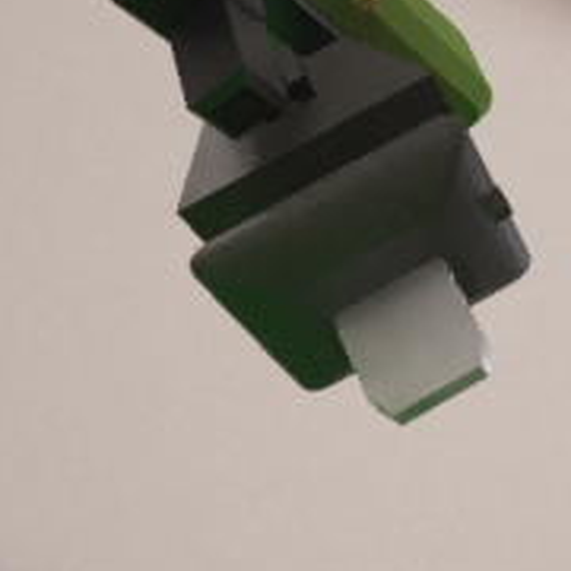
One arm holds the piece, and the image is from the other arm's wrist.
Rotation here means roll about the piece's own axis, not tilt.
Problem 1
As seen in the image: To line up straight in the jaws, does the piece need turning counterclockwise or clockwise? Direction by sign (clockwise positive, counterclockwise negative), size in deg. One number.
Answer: -16
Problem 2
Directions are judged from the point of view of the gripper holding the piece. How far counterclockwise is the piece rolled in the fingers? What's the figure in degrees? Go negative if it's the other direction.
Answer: 16
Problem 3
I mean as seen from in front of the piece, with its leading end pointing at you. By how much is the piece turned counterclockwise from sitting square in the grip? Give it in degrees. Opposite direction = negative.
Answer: -16
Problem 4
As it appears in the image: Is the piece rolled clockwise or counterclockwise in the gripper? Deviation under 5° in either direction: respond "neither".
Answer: Clockwise
